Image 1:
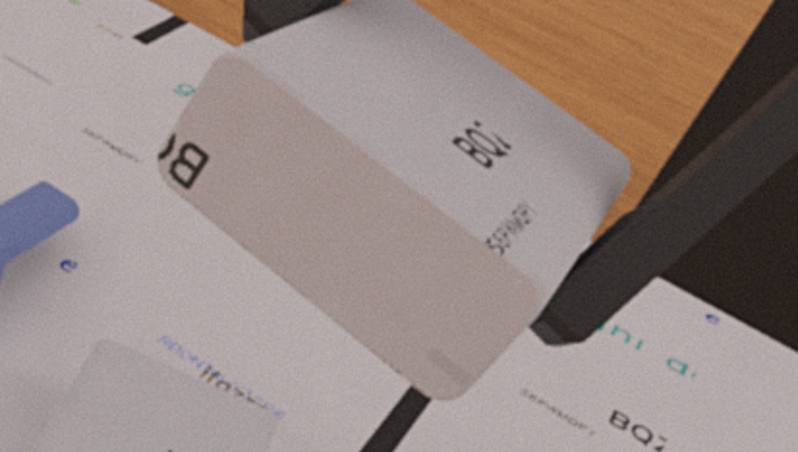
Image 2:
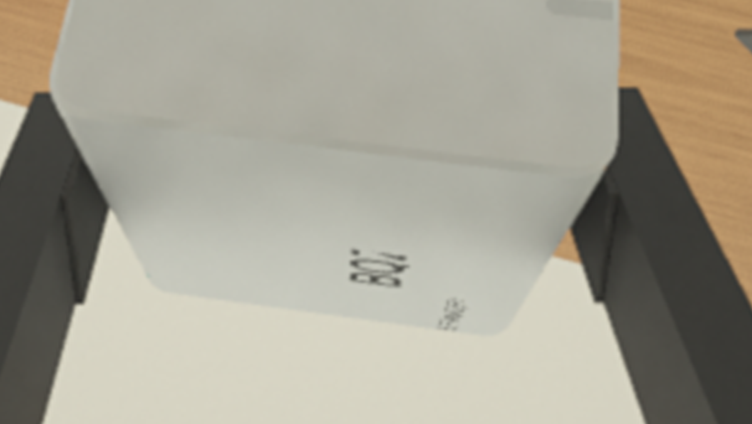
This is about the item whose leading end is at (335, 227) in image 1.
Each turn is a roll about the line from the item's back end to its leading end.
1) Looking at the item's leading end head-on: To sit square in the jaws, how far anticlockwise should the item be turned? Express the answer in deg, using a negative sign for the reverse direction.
-8

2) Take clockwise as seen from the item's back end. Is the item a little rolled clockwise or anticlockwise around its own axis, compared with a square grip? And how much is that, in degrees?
8 degrees clockwise

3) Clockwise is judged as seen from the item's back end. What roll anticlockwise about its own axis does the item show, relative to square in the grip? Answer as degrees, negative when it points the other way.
-8
